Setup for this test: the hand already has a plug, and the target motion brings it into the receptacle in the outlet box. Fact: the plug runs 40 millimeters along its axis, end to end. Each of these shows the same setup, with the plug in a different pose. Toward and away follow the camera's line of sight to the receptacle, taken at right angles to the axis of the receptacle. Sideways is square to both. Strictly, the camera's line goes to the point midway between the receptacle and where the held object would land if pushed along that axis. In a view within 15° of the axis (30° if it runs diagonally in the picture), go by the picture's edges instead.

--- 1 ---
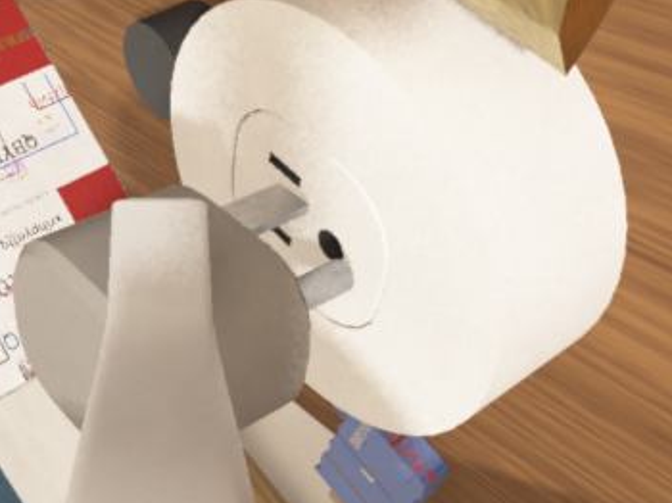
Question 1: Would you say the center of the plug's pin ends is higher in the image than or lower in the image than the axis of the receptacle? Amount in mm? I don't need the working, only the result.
Lower, 4.5 mm
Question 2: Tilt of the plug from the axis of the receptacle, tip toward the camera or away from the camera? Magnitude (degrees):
Away, 7°
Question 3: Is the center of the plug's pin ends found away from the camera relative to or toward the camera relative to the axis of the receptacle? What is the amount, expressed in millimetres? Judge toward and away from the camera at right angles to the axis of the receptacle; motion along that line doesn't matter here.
Toward, 4.1 mm
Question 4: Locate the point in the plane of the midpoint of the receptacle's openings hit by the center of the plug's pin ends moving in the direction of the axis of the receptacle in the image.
(332, 241)
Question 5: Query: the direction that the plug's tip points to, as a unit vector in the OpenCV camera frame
[0.80, -0.33, 0.50]

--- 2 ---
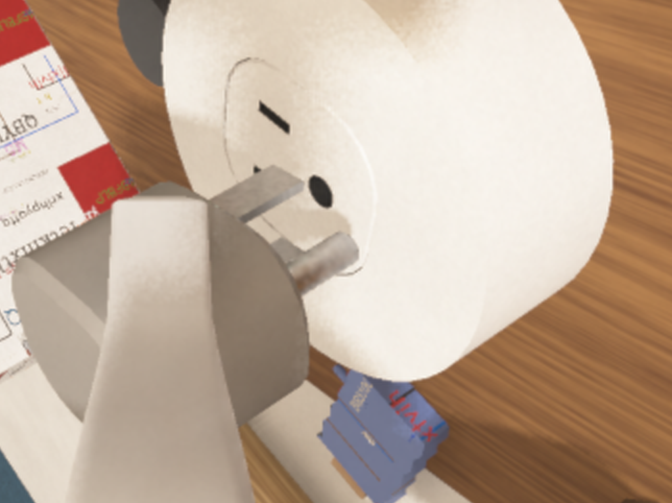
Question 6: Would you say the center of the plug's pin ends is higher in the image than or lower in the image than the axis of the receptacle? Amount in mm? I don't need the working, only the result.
Lower, 9.0 mm
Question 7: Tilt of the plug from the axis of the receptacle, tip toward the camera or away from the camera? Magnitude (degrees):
0°
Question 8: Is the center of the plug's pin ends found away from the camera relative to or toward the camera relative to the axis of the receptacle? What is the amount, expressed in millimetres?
Toward, 7.8 mm
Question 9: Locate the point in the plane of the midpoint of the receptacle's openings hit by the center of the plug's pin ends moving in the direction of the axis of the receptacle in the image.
(350, 209)
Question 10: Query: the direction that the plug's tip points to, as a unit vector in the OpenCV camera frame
[0.81, -0.45, 0.39]

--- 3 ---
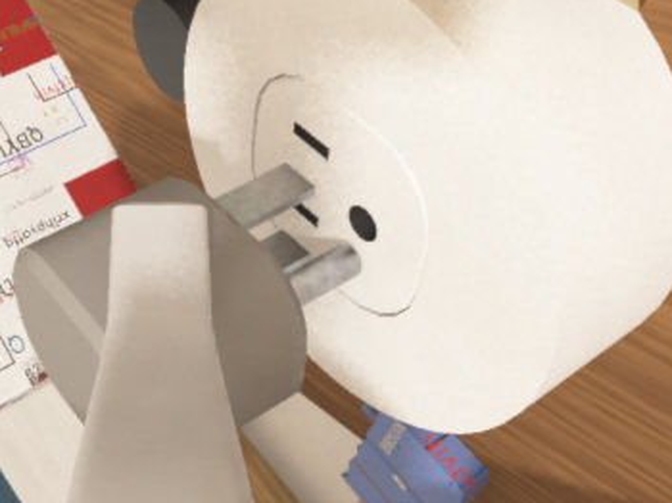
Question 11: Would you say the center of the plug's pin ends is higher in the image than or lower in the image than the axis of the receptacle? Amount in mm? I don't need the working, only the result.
Lower, 3.6 mm
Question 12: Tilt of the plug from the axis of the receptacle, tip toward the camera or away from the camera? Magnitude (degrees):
Toward, 2°
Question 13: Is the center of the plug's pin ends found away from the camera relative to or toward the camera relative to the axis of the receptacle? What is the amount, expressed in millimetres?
Away, 5.3 mm
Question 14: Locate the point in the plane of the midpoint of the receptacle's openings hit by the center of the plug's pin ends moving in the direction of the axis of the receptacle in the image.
(326, 231)
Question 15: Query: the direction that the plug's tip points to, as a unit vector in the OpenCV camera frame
[0.83, -0.42, 0.37]

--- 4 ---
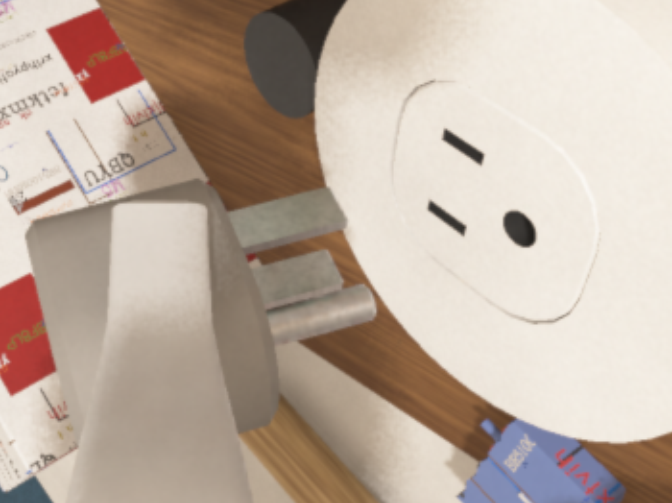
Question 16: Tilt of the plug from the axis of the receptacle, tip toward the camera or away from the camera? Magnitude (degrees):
Toward, 16°
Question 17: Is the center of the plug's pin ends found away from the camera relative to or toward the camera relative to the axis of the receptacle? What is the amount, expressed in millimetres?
Away, 6.6 mm
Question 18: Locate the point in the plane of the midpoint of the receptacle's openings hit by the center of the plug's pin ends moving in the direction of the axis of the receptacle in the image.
(449, 209)
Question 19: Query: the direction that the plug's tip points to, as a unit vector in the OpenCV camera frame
[0.96, -0.25, 0.10]

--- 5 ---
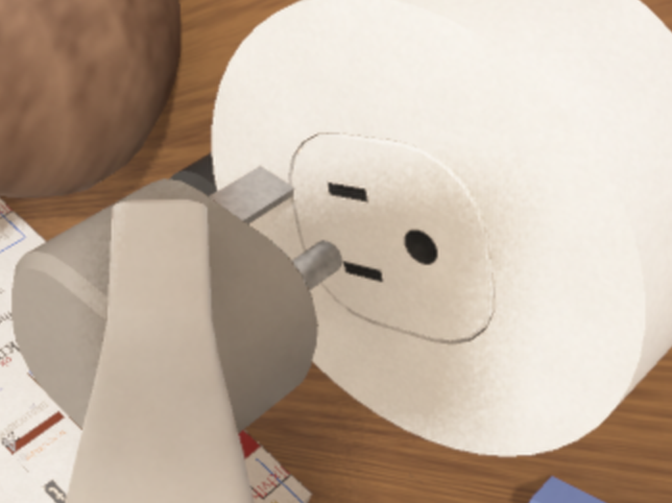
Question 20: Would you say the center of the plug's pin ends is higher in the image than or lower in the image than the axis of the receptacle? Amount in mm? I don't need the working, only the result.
Higher, 7.7 mm
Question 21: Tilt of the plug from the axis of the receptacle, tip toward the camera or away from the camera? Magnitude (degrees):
Away, 3°
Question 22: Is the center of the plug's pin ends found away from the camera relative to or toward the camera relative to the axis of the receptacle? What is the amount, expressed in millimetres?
Away, 8.9 mm
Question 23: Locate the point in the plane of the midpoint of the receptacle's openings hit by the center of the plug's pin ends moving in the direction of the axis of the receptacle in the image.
(317, 218)
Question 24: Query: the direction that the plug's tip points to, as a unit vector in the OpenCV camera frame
[0.71, -0.43, 0.56]

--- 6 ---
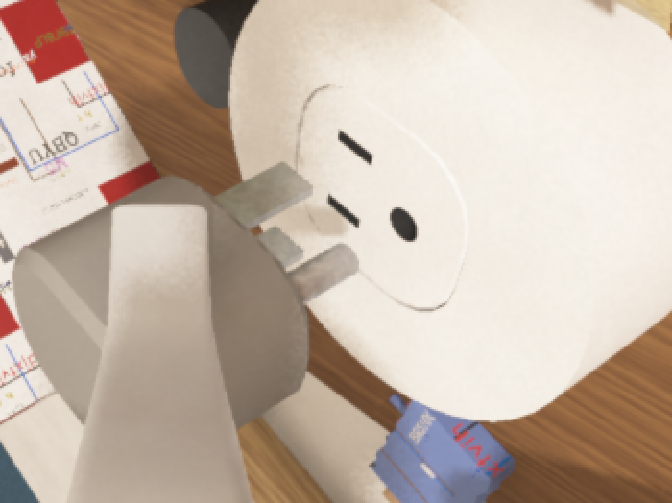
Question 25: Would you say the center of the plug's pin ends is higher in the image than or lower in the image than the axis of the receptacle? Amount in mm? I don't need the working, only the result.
0.0 mm
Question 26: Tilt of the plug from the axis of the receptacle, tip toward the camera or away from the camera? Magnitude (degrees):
0°
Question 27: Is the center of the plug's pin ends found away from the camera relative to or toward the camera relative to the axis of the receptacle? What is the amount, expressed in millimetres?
0.0 mm
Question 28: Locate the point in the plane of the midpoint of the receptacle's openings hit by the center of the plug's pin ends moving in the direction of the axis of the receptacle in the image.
(373, 200)
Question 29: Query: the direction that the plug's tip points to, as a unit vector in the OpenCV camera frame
[0.81, -0.43, 0.40]

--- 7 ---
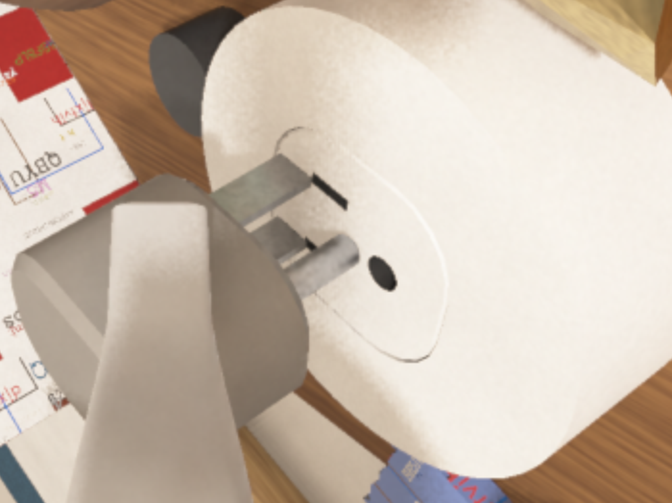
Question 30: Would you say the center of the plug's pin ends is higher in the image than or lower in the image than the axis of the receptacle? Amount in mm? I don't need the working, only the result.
Higher, 4.9 mm
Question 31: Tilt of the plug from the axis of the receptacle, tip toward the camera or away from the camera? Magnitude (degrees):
Toward, 1°
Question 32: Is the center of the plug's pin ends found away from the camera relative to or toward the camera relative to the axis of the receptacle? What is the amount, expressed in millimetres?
Away, 2.8 mm
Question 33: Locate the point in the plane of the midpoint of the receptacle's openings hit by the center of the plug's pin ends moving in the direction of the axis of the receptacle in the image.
(322, 221)
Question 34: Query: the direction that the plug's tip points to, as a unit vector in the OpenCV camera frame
[0.81, -0.47, 0.36]
